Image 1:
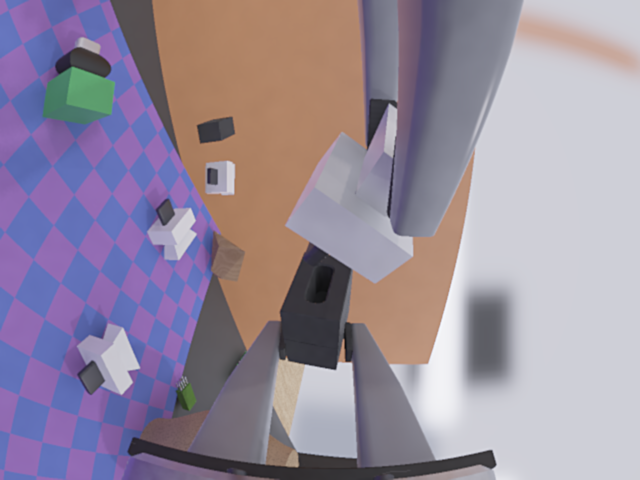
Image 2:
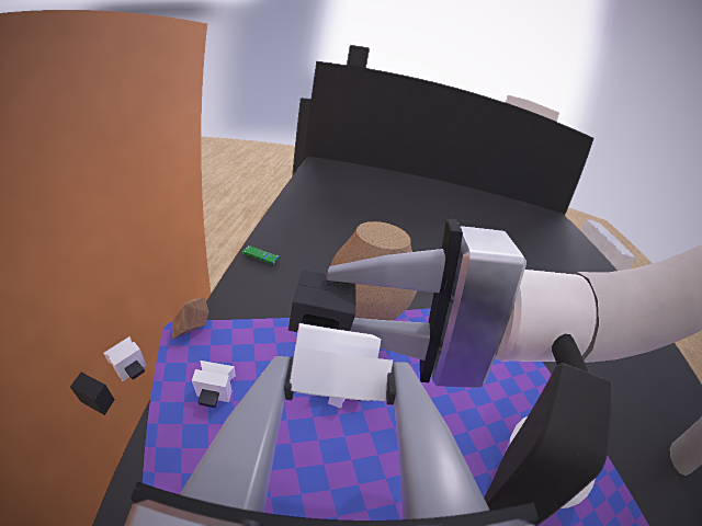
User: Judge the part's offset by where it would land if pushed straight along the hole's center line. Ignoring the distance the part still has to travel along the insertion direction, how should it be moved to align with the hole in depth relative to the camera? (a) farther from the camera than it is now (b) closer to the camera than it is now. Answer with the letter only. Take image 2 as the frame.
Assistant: b

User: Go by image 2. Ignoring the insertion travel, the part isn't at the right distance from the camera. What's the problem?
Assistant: It's too far from the camera.

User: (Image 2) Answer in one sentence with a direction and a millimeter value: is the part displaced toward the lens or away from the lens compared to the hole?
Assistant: It is displaced 0.6 mm away from the lens.

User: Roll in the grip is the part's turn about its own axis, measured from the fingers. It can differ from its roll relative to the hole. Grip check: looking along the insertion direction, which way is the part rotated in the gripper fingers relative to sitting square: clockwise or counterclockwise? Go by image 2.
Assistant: Clockwise

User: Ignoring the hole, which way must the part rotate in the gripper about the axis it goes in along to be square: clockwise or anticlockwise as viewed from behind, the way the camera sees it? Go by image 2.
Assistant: anticlockwise

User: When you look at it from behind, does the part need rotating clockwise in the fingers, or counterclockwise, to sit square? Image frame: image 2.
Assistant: counterclockwise

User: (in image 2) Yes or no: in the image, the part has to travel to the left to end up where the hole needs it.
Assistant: Yes

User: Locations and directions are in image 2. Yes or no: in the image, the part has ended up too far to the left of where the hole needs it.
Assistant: No

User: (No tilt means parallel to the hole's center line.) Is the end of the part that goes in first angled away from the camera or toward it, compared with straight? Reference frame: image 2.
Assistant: away

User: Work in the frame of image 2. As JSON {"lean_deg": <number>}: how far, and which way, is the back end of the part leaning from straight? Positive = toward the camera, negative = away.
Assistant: {"lean_deg": 34}

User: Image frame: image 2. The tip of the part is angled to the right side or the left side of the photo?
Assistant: It is angled to the left side.

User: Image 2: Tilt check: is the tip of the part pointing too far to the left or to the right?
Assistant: left
